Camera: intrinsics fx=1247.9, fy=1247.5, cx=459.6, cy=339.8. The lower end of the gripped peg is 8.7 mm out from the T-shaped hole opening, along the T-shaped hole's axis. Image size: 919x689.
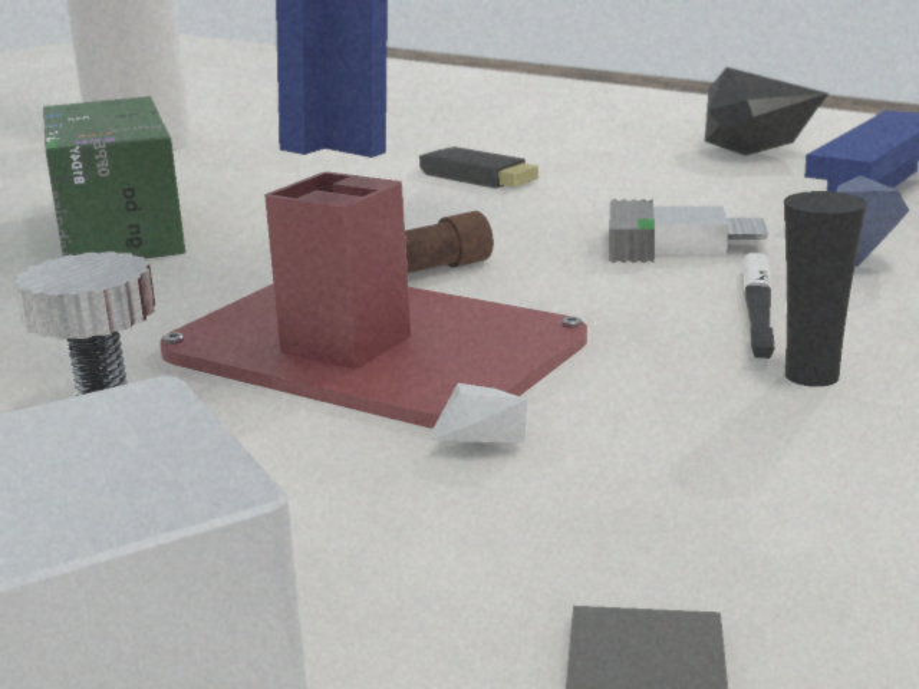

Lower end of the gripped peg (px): (342, 148)
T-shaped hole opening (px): (334, 188)
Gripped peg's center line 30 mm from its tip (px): (341, 19)
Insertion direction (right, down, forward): [0.04, 0.92, 0.38]
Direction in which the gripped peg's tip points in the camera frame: [-0.03, 0.92, 0.38]
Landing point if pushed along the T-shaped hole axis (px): (345, 184)
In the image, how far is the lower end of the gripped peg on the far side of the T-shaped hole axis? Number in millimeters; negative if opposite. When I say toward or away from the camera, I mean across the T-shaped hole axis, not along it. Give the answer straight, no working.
3.3
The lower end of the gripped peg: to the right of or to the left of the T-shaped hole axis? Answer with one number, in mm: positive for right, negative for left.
2.7
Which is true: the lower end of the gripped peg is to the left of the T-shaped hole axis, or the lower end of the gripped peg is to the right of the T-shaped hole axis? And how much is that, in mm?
Right, 2.7 mm
